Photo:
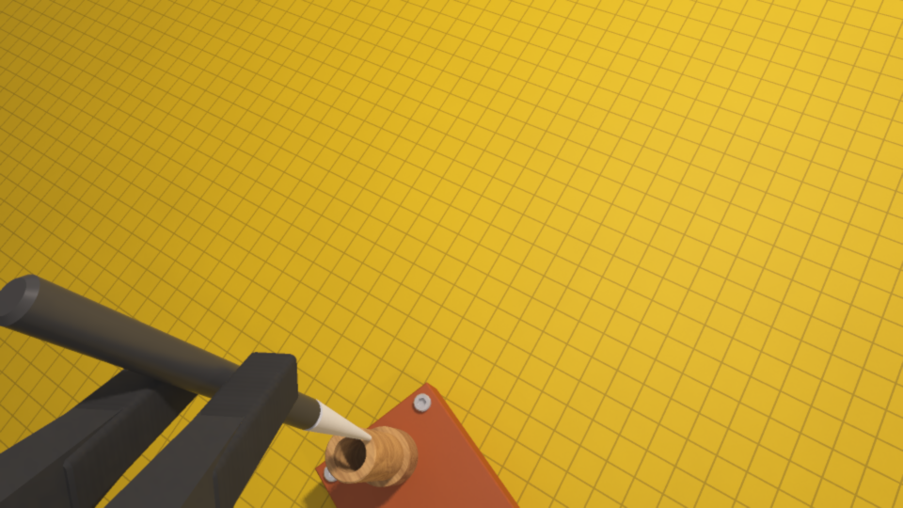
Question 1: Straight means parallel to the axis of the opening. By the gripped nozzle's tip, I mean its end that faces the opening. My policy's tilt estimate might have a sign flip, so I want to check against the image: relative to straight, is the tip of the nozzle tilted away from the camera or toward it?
The tip is tilted toward the camera.

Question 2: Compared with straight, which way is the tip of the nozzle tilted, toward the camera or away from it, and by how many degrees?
Toward the camera, 10.9°

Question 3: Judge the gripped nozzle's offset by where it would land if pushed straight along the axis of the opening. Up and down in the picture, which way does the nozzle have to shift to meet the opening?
Down

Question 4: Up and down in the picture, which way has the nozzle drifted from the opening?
Up

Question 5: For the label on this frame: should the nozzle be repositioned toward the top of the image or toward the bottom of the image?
Bottom

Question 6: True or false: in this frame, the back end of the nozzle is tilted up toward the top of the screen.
True

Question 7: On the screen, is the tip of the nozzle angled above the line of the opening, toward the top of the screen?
No

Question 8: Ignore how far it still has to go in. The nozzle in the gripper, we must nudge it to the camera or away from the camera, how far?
Away from the camera, 5 mm.

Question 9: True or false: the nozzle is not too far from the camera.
True

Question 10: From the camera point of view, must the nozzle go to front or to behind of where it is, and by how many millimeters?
To behind, 5 mm
